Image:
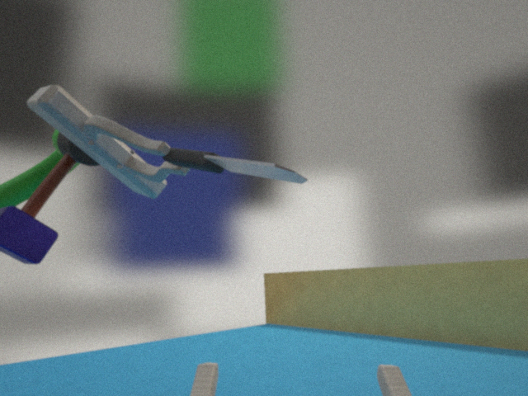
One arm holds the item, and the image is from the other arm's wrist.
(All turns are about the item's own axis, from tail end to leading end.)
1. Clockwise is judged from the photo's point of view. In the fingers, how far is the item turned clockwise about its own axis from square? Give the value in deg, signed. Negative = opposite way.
-16.6
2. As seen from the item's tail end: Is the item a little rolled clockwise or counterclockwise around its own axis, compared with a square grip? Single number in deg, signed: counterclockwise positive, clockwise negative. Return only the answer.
-16.6
